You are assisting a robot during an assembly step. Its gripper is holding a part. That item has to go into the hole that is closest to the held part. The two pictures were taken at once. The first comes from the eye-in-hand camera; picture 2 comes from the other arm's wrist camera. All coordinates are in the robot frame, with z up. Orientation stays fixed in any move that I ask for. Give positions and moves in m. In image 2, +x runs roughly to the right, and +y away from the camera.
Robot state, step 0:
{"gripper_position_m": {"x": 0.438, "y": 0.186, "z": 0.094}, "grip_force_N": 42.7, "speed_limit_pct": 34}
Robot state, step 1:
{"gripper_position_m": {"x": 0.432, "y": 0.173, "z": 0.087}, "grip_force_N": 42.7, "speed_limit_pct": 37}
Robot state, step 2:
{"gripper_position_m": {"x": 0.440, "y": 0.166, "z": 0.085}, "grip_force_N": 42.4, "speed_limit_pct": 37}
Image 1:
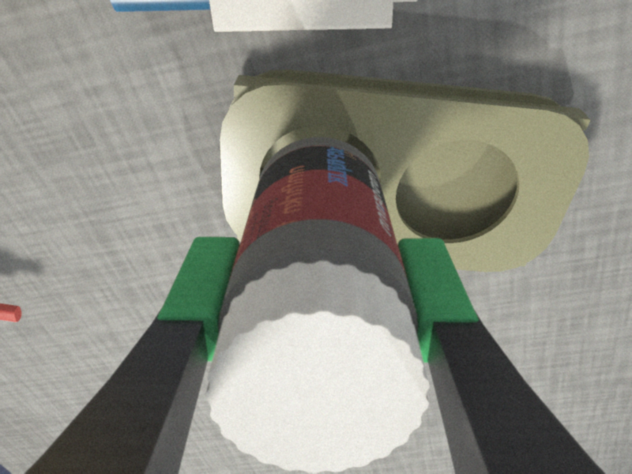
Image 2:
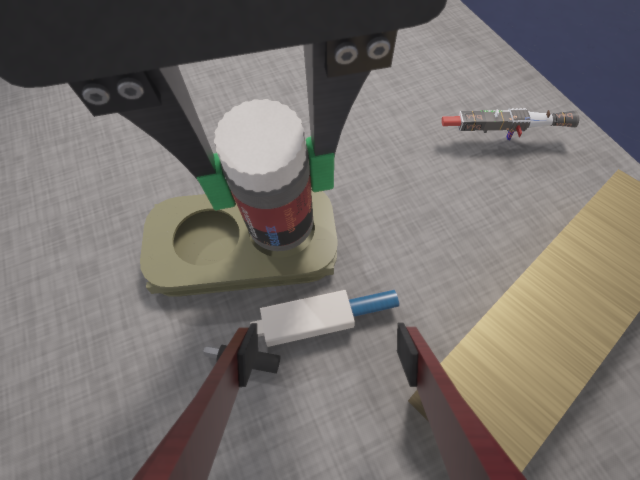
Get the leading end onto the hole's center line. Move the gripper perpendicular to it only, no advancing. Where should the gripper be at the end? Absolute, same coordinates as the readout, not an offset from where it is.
{"x": 0.440, "y": 0.166, "z": 0.085}
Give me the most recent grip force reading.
42.4 N
